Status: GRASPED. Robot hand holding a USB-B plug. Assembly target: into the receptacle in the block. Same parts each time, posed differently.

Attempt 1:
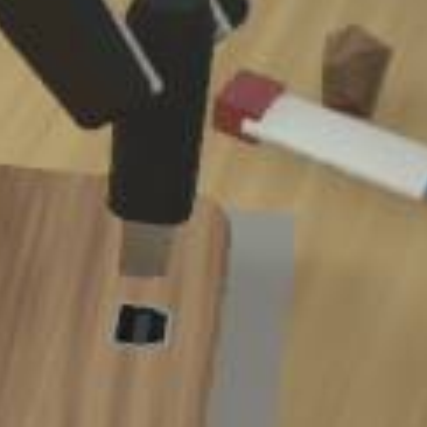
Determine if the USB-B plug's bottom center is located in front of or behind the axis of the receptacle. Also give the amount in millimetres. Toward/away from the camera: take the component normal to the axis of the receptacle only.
0 mm
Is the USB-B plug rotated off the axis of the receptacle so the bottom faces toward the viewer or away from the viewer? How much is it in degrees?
toward, 3 deg
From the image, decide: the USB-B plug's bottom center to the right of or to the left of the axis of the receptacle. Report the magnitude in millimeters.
0 mm

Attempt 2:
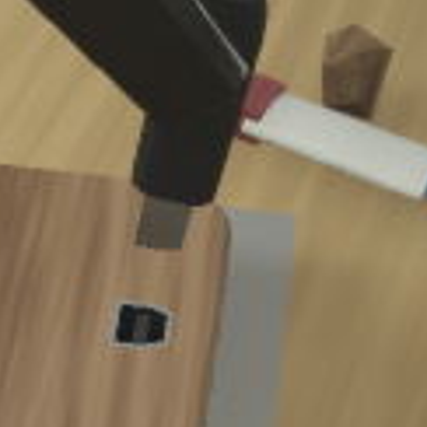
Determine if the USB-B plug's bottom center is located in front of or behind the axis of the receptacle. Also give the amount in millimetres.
0 mm
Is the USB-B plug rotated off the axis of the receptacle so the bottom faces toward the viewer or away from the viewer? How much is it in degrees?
away, 4 deg
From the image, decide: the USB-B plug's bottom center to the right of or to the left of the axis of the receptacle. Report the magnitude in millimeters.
right, 2 mm

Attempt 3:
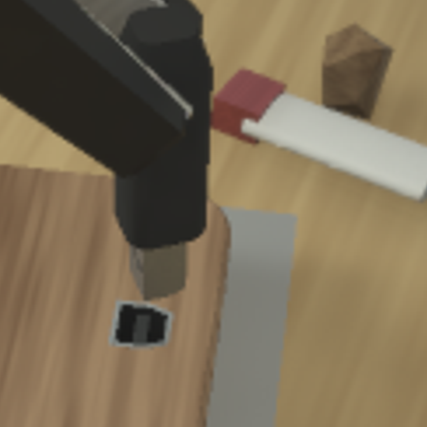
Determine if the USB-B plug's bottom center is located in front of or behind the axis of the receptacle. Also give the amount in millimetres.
behind, 1 mm
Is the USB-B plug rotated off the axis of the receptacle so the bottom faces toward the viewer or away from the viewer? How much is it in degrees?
toward, 1 deg
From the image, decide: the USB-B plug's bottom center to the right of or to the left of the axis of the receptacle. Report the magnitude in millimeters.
right, 2 mm

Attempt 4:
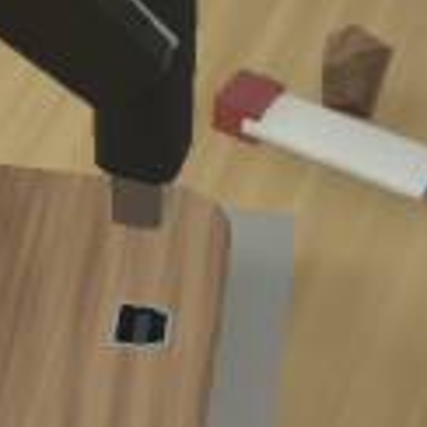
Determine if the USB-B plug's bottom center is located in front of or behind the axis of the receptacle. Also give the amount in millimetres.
behind, 1 mm
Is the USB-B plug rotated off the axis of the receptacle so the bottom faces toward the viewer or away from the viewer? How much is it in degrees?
away, 6 deg
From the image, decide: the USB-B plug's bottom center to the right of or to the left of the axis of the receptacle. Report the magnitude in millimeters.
left, 1 mm

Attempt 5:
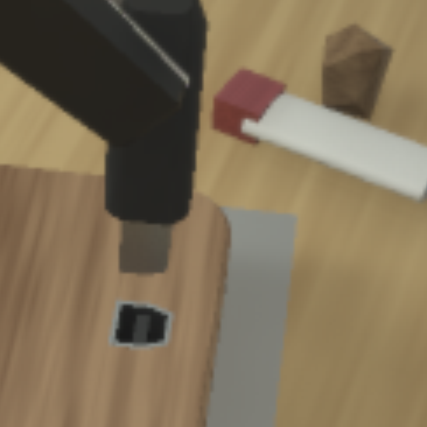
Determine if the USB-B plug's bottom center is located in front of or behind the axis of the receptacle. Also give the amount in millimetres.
0 mm
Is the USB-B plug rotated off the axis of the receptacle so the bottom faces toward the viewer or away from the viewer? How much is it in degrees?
0 deg
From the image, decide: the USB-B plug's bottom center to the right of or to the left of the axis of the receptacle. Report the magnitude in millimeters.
0 mm

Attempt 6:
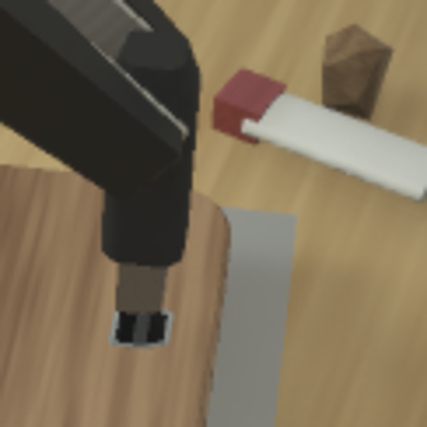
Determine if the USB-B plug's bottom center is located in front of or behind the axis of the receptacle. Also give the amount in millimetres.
0 mm
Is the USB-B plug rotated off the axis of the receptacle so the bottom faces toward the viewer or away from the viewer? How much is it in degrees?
0 deg
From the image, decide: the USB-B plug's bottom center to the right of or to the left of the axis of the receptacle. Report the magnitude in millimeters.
0 mm

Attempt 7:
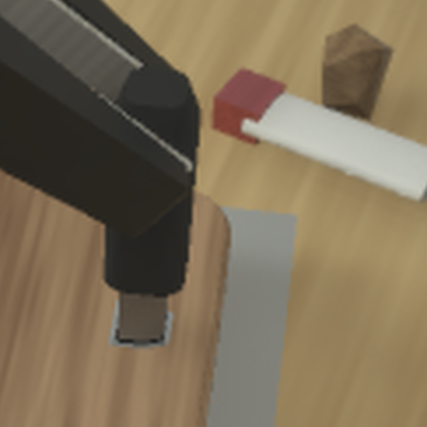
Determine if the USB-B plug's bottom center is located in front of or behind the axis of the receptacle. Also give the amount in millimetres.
0 mm
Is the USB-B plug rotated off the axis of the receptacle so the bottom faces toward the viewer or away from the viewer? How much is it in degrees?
0 deg
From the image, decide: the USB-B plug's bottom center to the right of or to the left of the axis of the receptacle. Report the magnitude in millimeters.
0 mm
